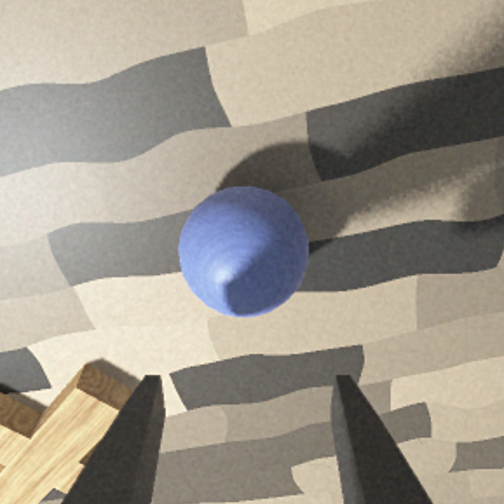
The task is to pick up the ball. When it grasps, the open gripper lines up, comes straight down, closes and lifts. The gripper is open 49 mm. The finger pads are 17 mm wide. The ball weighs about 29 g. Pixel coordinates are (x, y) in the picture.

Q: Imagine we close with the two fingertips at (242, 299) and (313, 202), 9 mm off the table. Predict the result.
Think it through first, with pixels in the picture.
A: Way in: clear.
The fingers overlap it by 36 mm from their tips.
Width at the pads: 43 mm
Once gripped, the pads press on it about 20° from head-on.
Weight: about 29 g
Center of mass: (243, 252), 15 mm horizontally from the middle of where it's gripped
The pads can hold that.
Answer: It's held firmly, and lifts cleanly.
